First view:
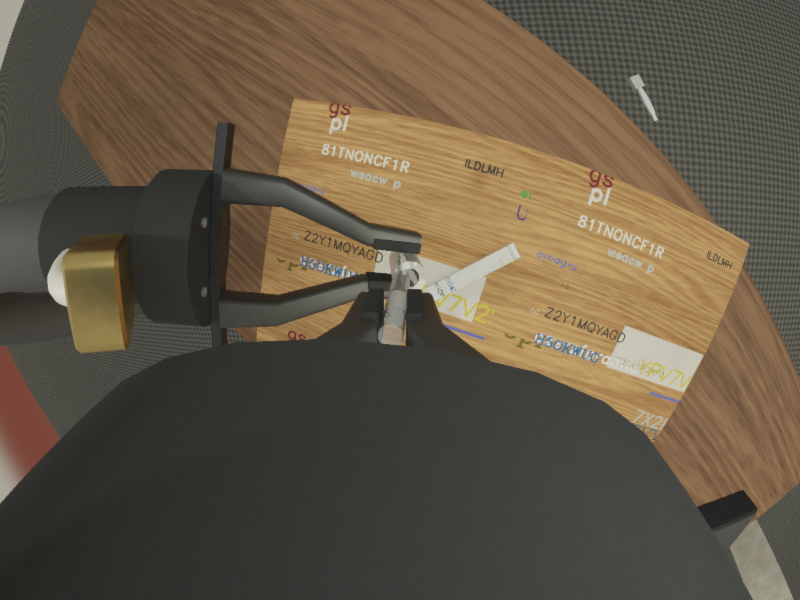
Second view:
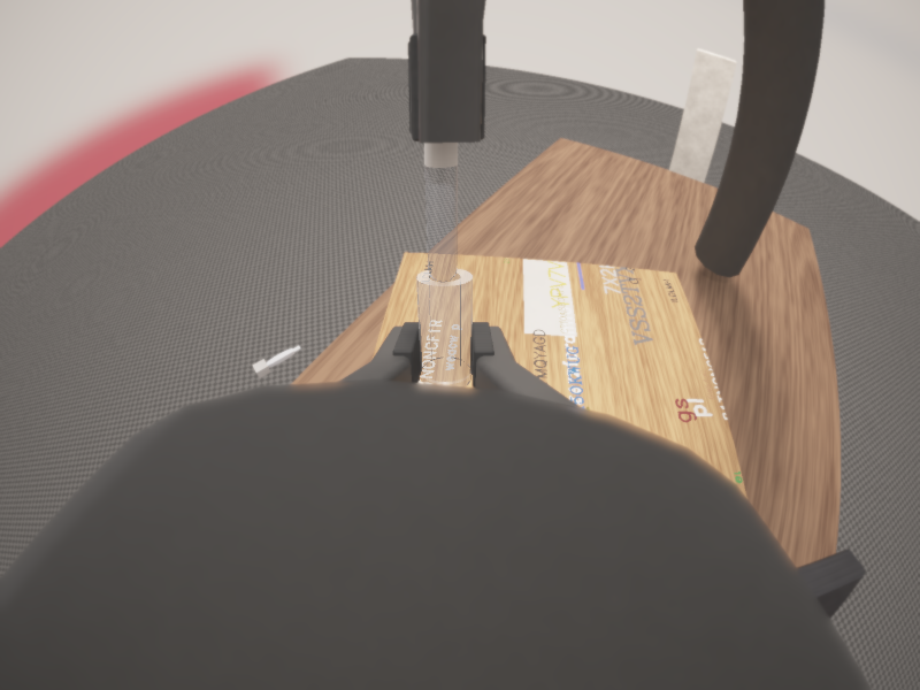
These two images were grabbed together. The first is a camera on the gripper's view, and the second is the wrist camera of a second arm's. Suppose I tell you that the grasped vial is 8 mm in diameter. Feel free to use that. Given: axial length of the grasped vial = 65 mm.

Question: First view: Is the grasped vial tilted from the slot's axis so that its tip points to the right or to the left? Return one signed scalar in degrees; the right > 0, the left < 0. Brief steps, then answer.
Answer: Tip at (401, 276)
50 mm back along its center line: (394, 317)
If it were straight, that would be at (414, 319)
The difference has a component of 18.6 px to the left
At about 2.9 px/mm, that's 18.6 / 2.9 = 6.4 mm
Its back end leans asin(6.4 / 50) = 7° that way, so its tip points to the right
Answer: +7

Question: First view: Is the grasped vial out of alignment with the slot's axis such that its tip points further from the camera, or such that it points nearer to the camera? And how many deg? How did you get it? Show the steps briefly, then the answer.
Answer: Tip at (401, 276)
50 mm back along its center line: (394, 317)
If it were straight, that would be at (414, 319)
The difference has a component of 7.6 px nearer to the camera
At about 2.65 px/mm, that's 7.6 / 2.65 = 2.9 mm
Its back end leans asin(2.9 / 50) = 3° that way, so its tip points further from the camera
Answer: 3° further

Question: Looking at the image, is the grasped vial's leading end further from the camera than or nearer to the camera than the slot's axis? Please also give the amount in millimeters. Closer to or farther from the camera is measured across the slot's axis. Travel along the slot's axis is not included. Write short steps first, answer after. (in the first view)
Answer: The first view: tip at (401, 276), slot at (409, 277)
The second view: tip at (442, 280), slot at (444, 276)
Let g be the gap along the axis, d the offset away from the first view's camera, and s the offset to the right in the first view
s ≈ -3.3 mm
In the first view it looks -1.9 mm out along the axis: 0.32 g + 0.95 d + 0.03 s = -1.9
In the second view it looks -1.0 mm out along the axis: 0.94 g + 0.13 d + 0.3 s = -1.0
Solving: g = 0.3 mm, d = -2.0 mm
Answer: 2.0 mm nearer
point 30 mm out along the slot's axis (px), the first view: (417, 300)
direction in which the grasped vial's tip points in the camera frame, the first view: [0.05, -0.33, 0.94]
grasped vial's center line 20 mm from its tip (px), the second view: (441, 212)
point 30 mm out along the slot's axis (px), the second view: (443, 171)
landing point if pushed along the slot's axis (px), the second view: (442, 281)
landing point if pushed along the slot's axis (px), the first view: (401, 276)
